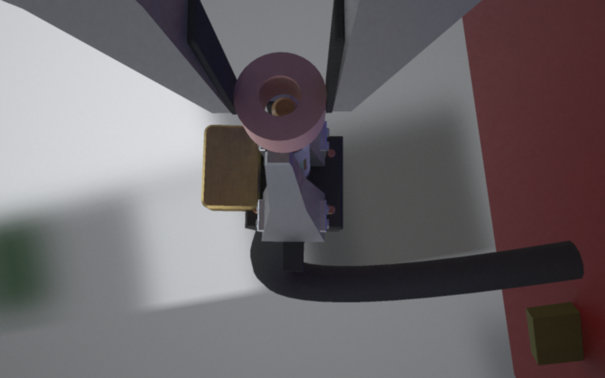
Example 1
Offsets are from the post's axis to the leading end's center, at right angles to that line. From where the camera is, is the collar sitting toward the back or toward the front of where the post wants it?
front
